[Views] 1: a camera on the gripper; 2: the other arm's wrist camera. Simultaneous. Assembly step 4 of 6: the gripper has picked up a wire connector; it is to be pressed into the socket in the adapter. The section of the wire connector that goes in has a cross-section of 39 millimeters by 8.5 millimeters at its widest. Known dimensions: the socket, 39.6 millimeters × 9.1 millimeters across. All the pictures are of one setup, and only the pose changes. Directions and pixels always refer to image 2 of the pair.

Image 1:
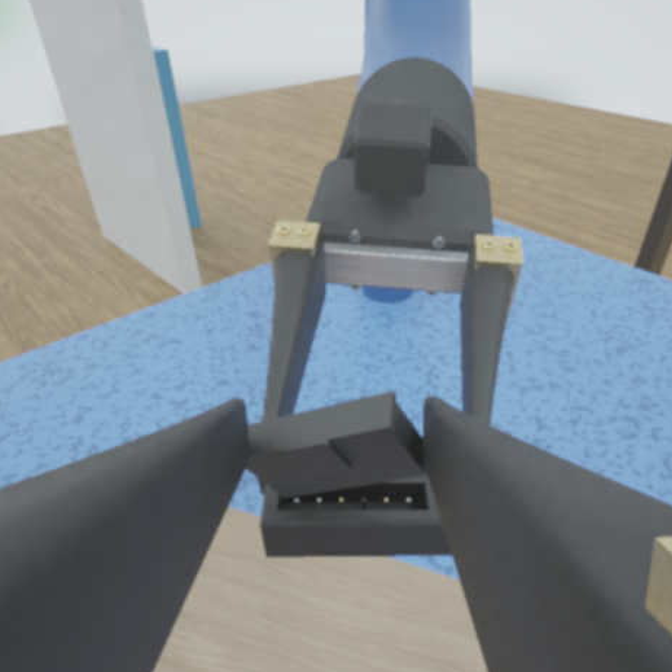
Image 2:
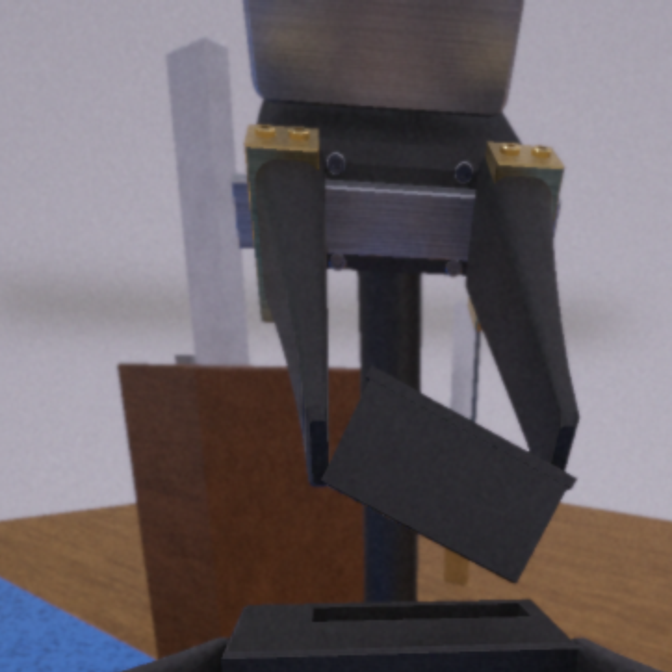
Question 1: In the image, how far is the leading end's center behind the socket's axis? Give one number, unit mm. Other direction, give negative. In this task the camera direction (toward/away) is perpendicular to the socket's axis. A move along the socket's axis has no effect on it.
3.2
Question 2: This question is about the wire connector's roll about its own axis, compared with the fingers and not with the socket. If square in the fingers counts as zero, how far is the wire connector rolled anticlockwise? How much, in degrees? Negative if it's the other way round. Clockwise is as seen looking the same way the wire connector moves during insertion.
-7
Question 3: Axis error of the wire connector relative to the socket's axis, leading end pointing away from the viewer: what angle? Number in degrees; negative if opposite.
-11
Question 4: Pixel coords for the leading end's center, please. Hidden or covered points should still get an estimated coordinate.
(419, 534)

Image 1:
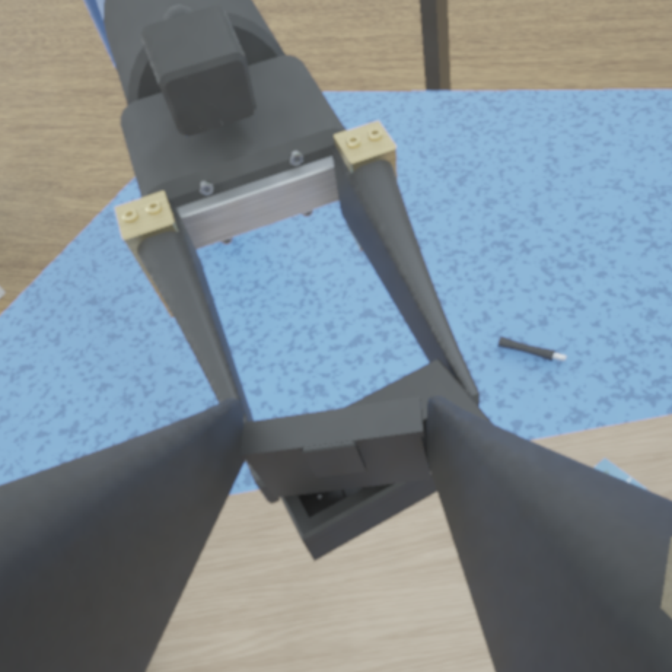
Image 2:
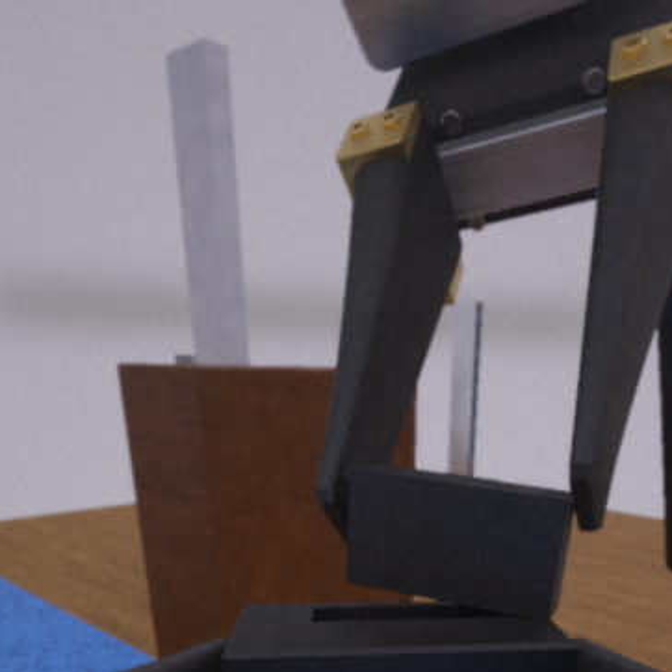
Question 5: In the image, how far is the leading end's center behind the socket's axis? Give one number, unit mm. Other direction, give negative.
1.6
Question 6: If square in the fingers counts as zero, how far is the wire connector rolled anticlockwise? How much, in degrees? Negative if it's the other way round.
0
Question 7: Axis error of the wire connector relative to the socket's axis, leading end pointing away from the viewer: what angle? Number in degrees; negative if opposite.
4
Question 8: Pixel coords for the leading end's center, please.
(450, 595)

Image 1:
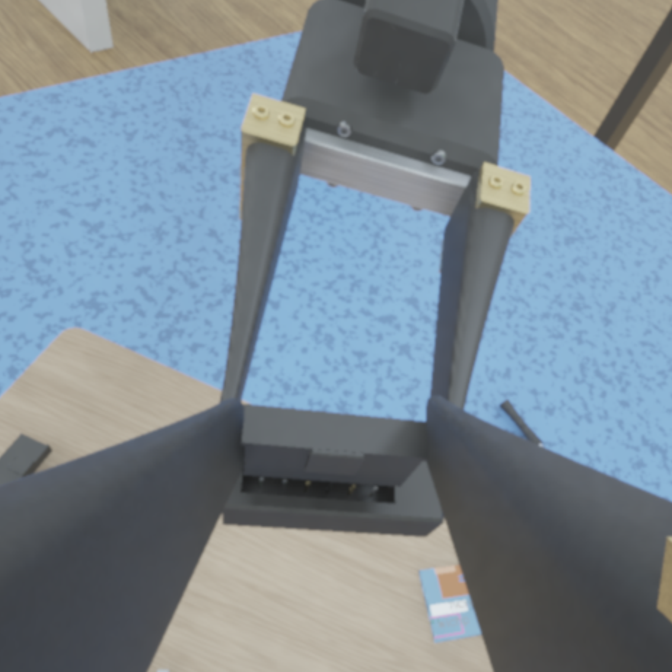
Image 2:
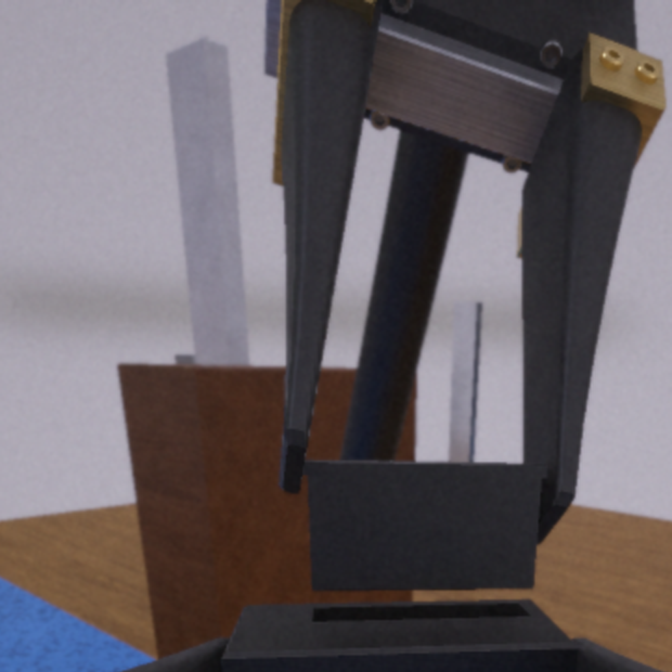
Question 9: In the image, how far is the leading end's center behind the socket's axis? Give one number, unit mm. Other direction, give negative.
-2.3
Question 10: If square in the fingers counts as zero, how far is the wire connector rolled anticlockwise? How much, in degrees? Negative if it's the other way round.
-1
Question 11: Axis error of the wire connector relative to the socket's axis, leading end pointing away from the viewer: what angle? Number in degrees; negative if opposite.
-2
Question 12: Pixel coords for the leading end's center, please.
(422, 585)

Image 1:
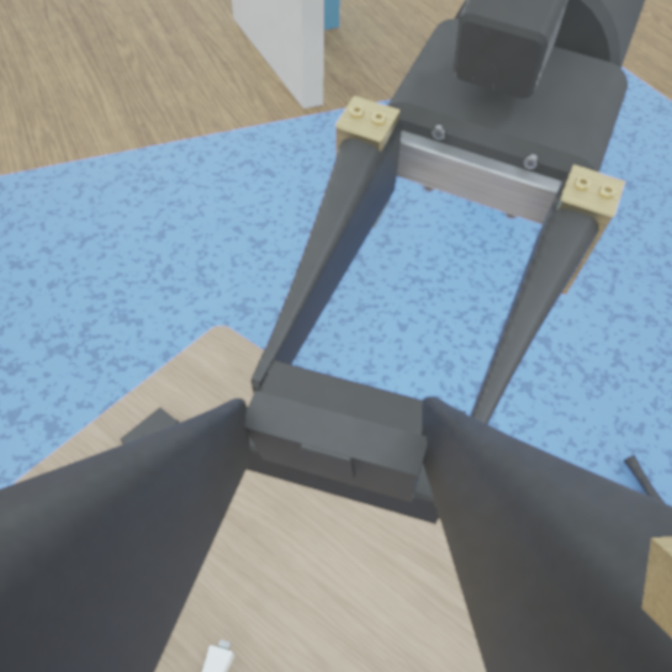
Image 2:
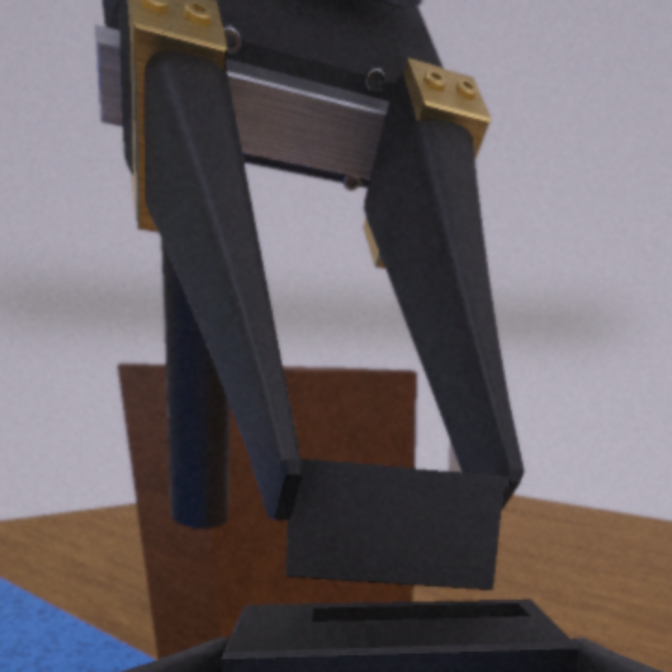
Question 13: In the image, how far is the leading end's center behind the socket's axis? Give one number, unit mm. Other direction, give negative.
7.4
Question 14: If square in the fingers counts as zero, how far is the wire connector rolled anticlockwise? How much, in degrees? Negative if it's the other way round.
-18
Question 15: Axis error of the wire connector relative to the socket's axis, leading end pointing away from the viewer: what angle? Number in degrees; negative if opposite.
-7
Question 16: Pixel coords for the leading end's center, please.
(390, 581)
